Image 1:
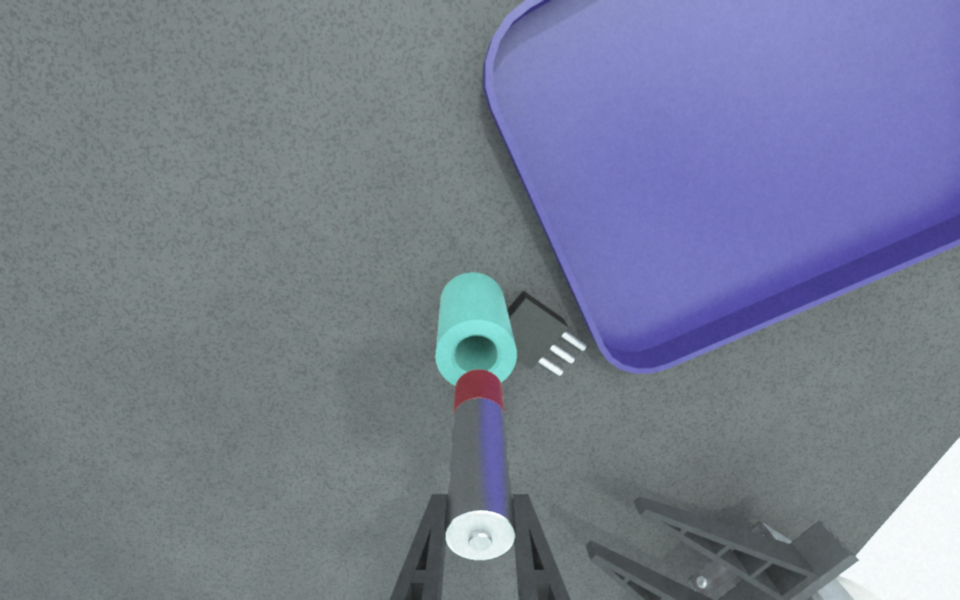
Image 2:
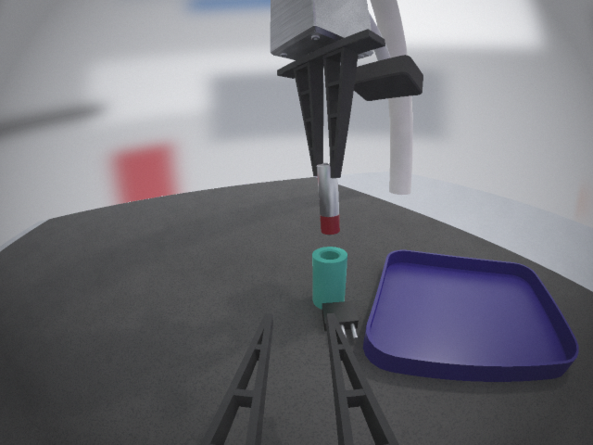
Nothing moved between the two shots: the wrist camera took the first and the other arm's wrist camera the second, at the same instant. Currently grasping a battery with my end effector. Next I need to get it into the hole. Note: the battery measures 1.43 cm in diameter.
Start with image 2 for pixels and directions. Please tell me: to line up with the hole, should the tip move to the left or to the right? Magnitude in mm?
left, 0.2 mm
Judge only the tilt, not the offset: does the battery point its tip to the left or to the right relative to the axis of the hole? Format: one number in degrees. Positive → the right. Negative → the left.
3
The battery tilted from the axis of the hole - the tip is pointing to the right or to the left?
right
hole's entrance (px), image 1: (476, 356)
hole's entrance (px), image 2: (329, 254)
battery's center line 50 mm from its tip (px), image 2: (326, 164)
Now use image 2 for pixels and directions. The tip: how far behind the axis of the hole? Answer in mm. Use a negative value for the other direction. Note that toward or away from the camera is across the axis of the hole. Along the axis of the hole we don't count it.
0.1
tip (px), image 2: (330, 231)
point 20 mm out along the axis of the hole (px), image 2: (330, 230)
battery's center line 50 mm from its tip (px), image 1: (480, 537)
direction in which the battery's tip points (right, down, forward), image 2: [0.09, 0.95, 0.31]
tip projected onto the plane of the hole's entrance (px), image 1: (476, 355)
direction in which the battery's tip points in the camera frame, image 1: [-0.01, -0.43, 0.90]
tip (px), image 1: (478, 388)
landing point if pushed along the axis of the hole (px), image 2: (330, 254)
